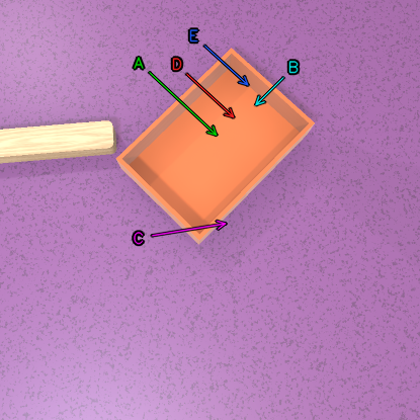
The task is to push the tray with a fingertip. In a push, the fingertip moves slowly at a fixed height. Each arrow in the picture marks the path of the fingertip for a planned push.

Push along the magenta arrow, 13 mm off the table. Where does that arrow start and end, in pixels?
From (152, 235) to (225, 223)

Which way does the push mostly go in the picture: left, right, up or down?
right

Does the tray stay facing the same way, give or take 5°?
No.
